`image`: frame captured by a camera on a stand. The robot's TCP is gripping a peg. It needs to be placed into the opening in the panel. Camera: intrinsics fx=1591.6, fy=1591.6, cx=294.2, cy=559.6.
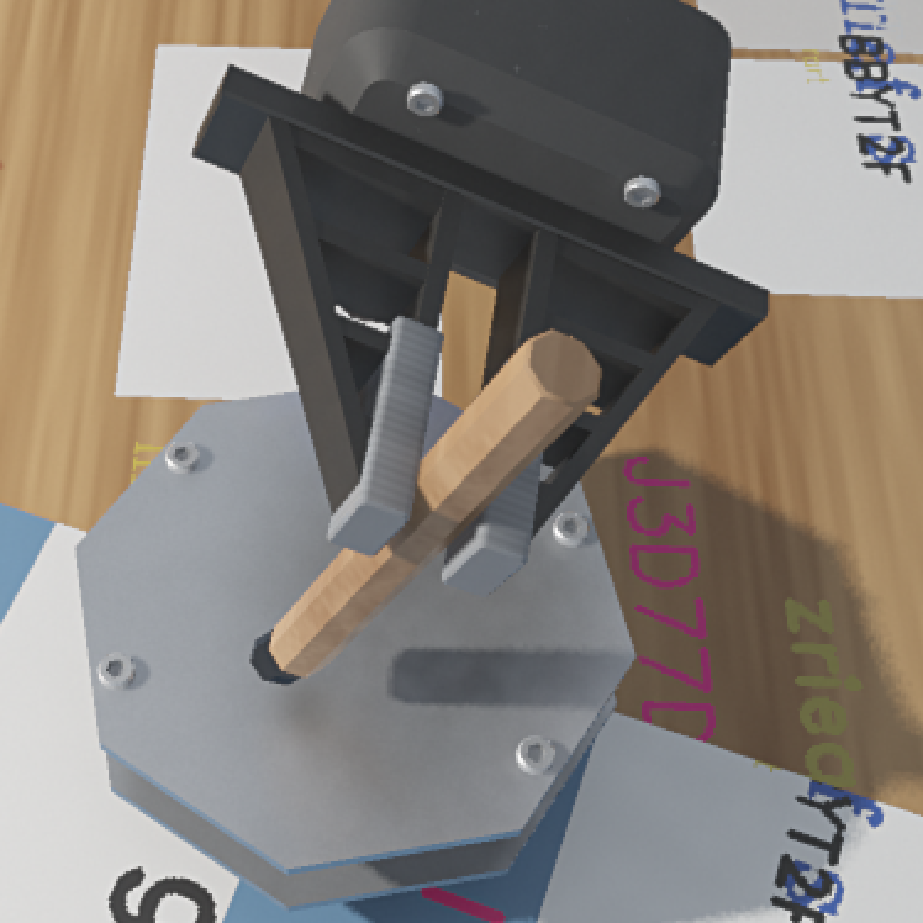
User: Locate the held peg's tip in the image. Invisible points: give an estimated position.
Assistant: [298, 648]
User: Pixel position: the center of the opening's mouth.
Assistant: [281, 656]
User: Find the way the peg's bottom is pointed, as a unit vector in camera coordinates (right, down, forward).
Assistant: [-0.34, 0.40, 0.85]
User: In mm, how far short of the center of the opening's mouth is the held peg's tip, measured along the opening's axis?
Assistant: 11 mm
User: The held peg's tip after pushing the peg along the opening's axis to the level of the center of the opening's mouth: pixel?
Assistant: [297, 678]
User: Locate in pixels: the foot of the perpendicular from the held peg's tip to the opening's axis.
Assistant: [281, 626]
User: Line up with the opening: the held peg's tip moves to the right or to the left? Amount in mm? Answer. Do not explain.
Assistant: left, 3 mm
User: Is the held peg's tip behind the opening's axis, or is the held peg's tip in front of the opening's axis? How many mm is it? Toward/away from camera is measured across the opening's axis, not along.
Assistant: in front, 4 mm
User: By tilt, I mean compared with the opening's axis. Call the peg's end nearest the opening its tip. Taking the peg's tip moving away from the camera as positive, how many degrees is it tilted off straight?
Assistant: 5°
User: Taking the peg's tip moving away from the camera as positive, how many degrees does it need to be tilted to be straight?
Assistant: -5°
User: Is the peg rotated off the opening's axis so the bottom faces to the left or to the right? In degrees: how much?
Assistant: left, 19°
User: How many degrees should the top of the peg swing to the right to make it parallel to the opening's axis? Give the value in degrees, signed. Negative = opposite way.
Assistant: -19
